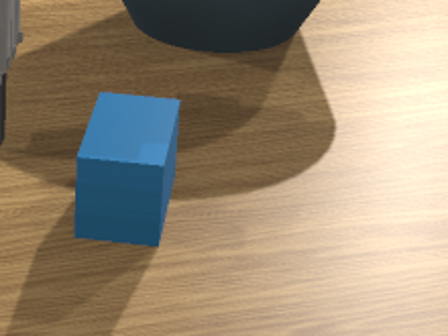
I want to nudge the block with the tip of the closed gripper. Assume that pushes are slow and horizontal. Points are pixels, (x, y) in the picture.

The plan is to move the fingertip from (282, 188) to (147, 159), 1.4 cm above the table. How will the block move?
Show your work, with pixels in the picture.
In the picture, it goes mostly left.
The center of mass is at (128, 166). Projected to the push's height, it's at (128, 172).
The push's line passes above the center of mass.
Pushing left, above the center of mass, turns it counterclockwise.
Answer: It slides, and turns counterclockwise by about 20° (seen from above).
